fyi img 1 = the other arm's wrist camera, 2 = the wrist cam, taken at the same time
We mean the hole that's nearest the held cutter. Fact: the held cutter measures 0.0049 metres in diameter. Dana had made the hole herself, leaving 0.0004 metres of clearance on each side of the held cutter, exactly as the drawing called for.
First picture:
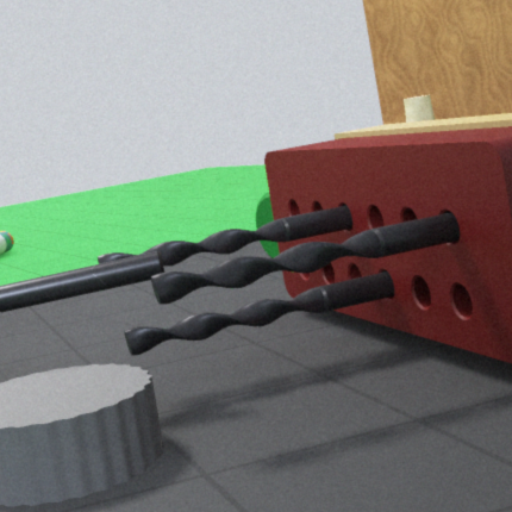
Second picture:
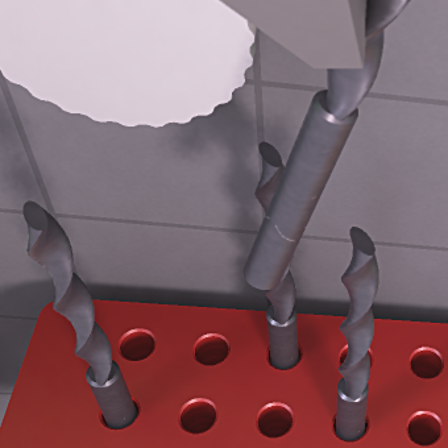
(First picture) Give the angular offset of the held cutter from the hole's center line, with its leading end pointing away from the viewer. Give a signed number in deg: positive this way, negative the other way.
-17

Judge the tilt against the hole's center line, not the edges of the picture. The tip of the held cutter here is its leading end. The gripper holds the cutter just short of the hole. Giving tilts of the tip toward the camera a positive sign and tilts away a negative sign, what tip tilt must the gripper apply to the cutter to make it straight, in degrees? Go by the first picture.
-17°

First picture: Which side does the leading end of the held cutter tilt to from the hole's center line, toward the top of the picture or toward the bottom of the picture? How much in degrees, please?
up, 1°

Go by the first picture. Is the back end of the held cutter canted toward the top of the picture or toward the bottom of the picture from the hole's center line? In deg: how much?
down, 1°

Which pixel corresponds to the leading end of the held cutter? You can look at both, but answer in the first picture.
[162, 263]

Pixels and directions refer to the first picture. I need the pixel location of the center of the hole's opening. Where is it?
[375, 220]

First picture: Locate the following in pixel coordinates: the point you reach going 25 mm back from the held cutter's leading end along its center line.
[29, 292]

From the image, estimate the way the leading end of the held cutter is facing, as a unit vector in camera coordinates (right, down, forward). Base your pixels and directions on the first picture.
[0.98, -0.22, -0.04]

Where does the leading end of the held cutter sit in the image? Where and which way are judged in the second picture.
[261, 275]

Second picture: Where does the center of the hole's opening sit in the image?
[275, 420]

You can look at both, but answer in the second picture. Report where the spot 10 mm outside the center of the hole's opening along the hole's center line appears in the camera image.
[272, 393]

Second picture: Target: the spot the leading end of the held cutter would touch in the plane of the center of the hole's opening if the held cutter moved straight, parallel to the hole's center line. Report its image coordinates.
[276, 420]

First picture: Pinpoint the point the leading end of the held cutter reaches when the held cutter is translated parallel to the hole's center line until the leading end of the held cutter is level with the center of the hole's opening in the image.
[374, 219]
